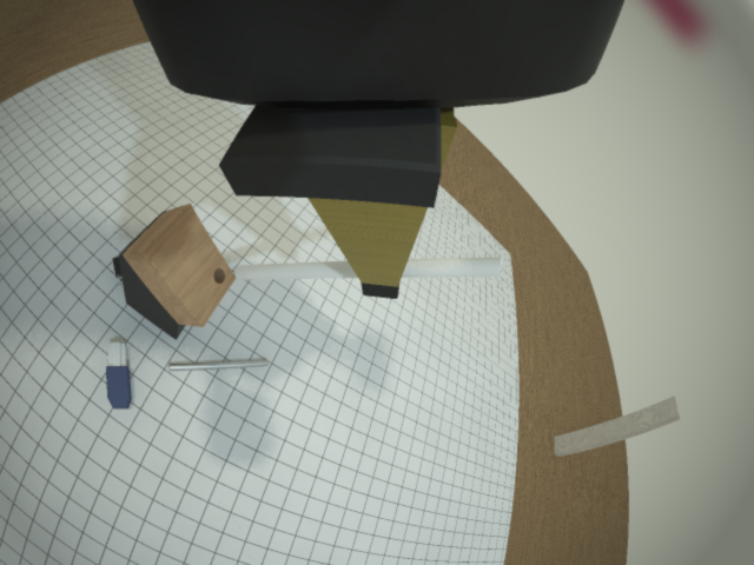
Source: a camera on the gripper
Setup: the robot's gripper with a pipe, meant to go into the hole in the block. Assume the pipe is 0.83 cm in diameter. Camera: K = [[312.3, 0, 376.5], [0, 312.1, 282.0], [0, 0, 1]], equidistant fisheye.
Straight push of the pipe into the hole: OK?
No. Move the pipe 1 mm toward the bottom of the picture and 10 mm nearer to the camera. Then guide it straight in.
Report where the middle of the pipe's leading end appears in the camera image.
(239, 272)
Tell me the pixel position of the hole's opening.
(219, 276)
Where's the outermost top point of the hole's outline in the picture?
(219, 268)
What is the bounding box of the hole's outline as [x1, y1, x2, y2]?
[213, 268, 224, 283]
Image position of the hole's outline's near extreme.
(213, 276)
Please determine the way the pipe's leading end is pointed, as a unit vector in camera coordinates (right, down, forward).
[-0.95, 0.01, 0.31]
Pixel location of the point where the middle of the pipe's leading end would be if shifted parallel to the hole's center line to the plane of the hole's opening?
(230, 273)
